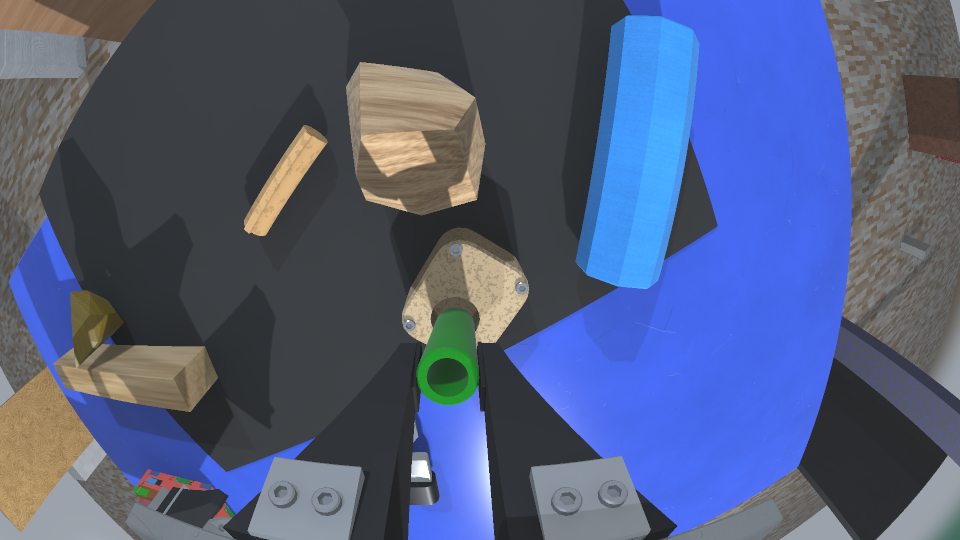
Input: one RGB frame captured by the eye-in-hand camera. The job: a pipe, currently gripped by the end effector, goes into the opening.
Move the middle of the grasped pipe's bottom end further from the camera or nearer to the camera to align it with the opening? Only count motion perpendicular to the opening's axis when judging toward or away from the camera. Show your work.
Tip at (454, 326), opening at (455, 319)
Gap along the axis ≈ 2.3 mm
Pushed straight in, it lands at (455, 324)
Its miss has a component of 4.5 px further from the camera
Scale that way ≈ 2.11 px/mm
Offset = 4.5 / 2.11 = 2.1 mm
Final answer: nearer
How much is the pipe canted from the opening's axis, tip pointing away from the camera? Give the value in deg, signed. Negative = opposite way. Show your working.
Tip at (454, 326)
50 mm back along its center line: (449, 365)
If it were straight, that would be at (454, 405)
The difference has a component of 36.4 px nearer to the camera
At about 2.69 px/mm, that's 36.4 / 2.69 = 13.5 mm
Its tail end leans asin(13.5 / 50) = 16° that way, so its tip points further from the camera
Final answer: 16
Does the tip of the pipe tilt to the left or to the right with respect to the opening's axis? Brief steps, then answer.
Tip at (454, 326)
50 mm back along its center line: (449, 365)
If it were straight, that would be at (454, 405)
The difference has a component of 5.1 px to the left
At about 3.45 px/mm, that's 5.1 / 3.45 = 1.5 mm
Its tail end leans asin(1.5 / 50) = 2° that way, so its tip points to the right
Final answer: right
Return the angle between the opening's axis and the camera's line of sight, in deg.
27°
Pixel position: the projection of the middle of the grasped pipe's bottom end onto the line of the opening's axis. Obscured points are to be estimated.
(455, 322)
